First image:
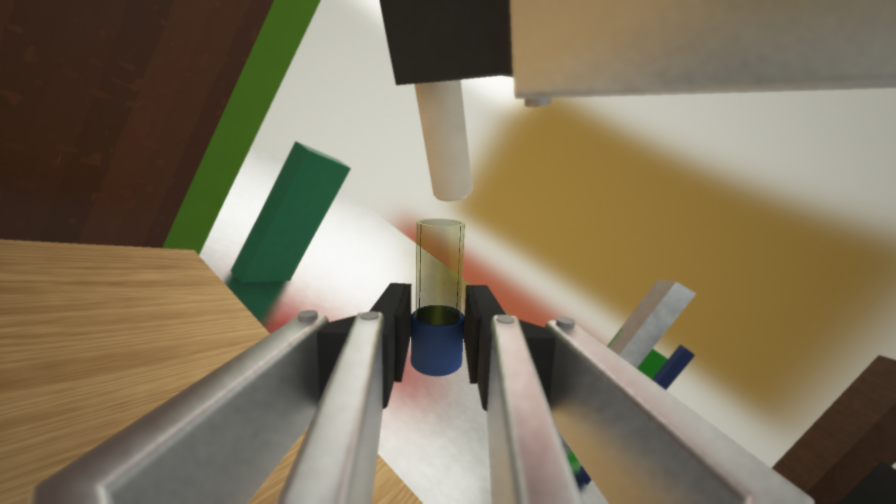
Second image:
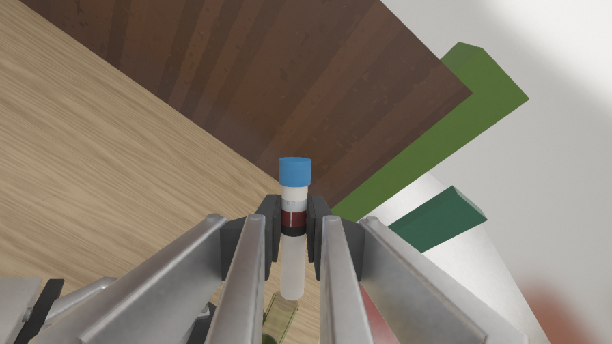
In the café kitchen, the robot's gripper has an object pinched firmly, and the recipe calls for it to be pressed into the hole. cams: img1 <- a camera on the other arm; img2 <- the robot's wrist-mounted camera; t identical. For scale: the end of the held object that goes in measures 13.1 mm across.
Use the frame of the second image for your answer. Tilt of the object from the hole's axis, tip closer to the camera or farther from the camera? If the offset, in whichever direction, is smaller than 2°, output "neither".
Farther

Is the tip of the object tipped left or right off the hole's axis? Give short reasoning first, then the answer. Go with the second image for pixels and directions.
Tip at (292, 293)
50 mm back along its center line: (294, 207)
If it were straight, that would be at (327, 214)
The difference has a component of 32.6 px left
At about 1.94 px/mm, that's 32.6 / 1.94 = 16.8 mm
Its rear end leans asin(16.8 / 50) = 20° that way, so its tip points right
=> Right

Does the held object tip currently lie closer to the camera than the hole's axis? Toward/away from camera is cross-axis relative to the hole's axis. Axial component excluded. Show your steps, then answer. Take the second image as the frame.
The second image: tip at (292, 293), hole at (285, 301)
The first image: tip at (453, 193), hole at (440, 222)
Let g be the gap along the axis, d the offset away from the second image's camera, and s the offset to the right in the second image
s ≈ 1.4 mm
In the second image it looks 5.3 mm out along the axis: 0.78 g + 0.62 d = 5.3
In the first image it looks 3.8 mm across the axis (right is positive): -0.72 d + 0.69 s = 3.8
Solving: g = 9.9 mm, d = -3.9 mm
=> Yes
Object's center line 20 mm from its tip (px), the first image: (444, 131)
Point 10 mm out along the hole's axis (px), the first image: (441, 192)
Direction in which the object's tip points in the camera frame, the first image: [0.14, 0.84, 0.52]
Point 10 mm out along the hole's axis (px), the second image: (291, 287)
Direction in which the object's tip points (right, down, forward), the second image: [-0.03, 0.98, 0.20]
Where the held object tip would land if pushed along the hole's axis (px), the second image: (285, 307)
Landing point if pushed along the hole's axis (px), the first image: (452, 223)

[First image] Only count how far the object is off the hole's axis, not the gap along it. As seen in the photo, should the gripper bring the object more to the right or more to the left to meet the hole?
It should bring it more to the left.

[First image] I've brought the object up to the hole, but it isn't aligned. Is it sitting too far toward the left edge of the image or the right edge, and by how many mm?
The right edge, 3.8 mm
